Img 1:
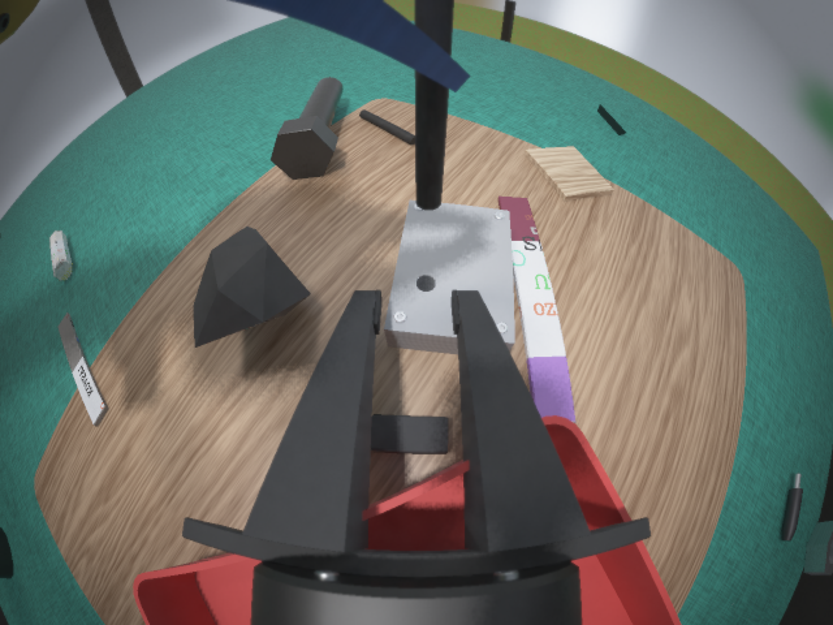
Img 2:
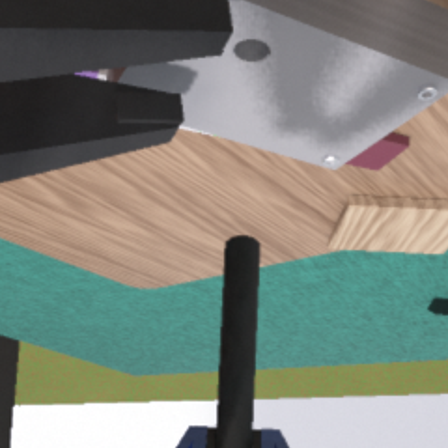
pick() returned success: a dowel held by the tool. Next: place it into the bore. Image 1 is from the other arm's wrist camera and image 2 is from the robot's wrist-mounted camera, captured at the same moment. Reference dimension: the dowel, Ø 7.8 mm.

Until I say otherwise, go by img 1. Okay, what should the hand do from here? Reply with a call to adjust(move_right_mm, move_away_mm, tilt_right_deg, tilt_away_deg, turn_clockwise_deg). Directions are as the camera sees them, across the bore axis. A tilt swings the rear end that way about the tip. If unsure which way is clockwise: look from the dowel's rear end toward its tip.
adjust(0.0, 0.0, 0, 0, 0)
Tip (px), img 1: (428, 203)
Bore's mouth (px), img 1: (425, 283)
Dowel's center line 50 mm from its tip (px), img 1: (433, 41)
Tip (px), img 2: (242, 240)
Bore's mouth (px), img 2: (251, 51)
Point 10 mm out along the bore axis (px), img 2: (249, 93)
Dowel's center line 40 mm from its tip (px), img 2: (234, 422)
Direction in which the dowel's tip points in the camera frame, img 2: [0.05, -0.99, 0.12]
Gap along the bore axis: 44.3 mm
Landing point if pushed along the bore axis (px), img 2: (251, 51)
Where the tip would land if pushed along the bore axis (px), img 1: (425, 283)
